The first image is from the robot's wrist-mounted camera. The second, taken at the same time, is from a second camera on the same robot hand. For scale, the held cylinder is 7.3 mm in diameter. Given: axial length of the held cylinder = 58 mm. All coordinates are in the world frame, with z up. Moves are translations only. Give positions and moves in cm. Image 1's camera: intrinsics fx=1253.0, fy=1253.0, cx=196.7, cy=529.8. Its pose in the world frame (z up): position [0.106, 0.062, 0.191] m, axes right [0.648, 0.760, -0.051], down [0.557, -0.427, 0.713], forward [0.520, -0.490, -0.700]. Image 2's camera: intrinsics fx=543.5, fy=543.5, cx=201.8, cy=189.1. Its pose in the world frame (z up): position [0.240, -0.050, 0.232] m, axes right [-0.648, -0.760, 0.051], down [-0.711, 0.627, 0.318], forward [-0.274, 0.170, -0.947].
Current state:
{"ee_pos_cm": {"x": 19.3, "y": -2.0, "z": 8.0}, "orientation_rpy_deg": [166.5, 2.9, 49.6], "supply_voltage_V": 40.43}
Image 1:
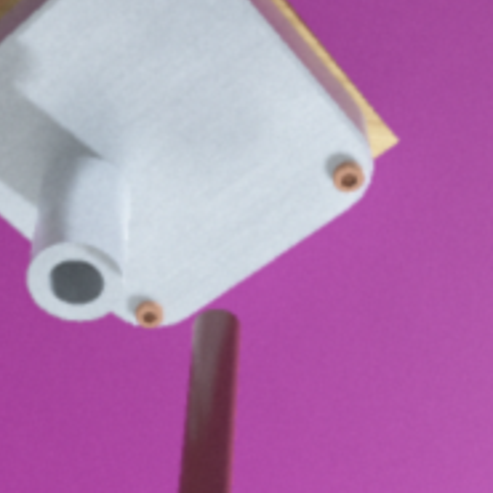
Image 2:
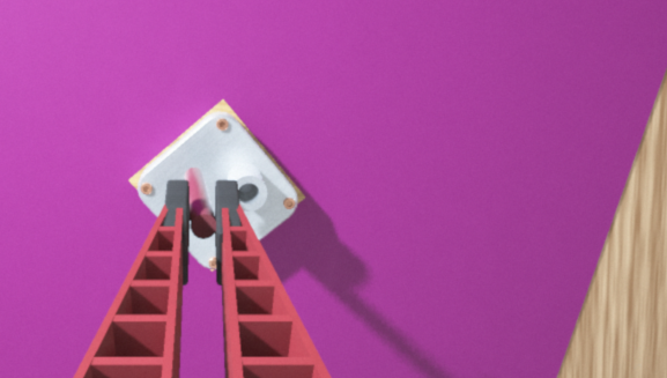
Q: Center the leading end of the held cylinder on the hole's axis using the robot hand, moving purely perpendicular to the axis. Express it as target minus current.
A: {"x": -1.9, "y": -1.1, "z": 0.2}
